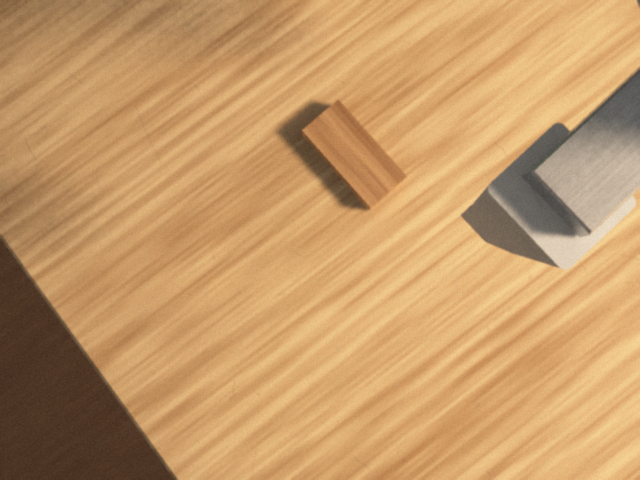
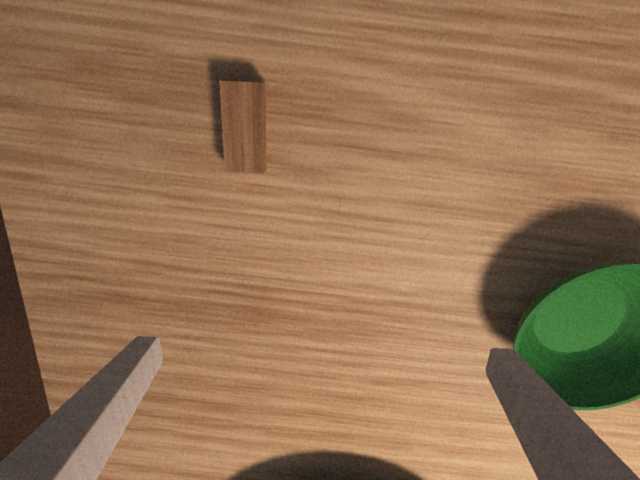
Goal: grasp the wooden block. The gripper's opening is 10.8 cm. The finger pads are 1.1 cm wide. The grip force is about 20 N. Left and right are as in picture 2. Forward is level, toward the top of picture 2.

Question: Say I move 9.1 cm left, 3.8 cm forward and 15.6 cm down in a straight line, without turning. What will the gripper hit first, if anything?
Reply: The table
